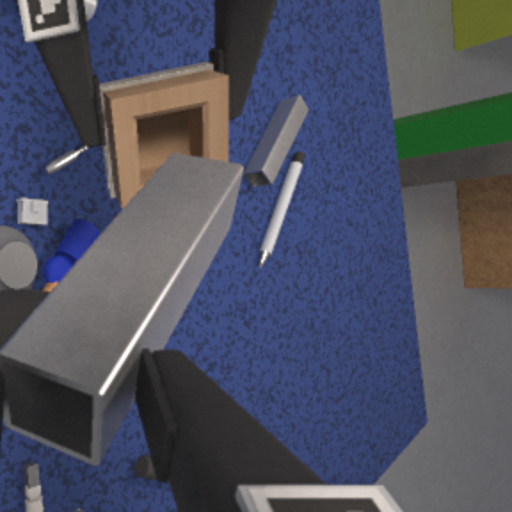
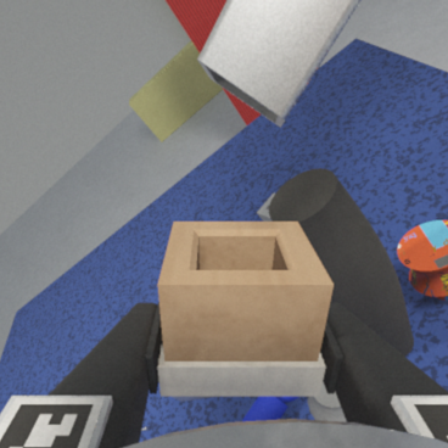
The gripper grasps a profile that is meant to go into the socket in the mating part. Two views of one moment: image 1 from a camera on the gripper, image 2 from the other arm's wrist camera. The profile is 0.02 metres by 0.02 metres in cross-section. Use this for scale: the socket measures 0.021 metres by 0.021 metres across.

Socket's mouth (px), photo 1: (172, 147)
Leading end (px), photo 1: (199, 193)
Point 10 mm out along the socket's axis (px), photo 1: (179, 154)
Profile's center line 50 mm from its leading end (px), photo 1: (131, 291)
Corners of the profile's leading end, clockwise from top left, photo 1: (169, 152), (244, 164), (229, 232), (161, 217)
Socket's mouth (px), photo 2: (239, 247)
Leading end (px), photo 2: (243, 97)
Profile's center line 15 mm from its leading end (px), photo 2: (286, 23)
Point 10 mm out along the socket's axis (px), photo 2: (241, 208)
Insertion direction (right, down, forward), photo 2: [0.00, 0.85, 0.52]
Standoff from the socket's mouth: 32.4 mm
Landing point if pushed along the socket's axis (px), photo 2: (238, 238)
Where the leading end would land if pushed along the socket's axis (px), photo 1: (173, 165)
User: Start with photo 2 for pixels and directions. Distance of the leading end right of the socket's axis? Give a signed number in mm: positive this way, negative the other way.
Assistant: -0.5
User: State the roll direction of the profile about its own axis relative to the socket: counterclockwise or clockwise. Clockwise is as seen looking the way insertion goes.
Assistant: Clockwise
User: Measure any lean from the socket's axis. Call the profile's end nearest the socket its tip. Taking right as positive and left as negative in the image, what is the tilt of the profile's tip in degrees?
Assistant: -31°
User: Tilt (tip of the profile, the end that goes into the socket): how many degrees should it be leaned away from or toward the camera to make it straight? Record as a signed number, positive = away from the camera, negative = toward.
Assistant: 9°
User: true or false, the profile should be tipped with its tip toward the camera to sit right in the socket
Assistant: false
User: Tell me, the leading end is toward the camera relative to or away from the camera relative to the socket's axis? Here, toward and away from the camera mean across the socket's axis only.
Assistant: Away
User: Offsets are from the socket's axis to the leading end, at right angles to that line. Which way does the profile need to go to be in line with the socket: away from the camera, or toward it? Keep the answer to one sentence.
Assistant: It needs to go toward the camera.
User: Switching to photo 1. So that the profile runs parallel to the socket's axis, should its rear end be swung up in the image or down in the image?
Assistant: Up
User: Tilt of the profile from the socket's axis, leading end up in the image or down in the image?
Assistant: Up
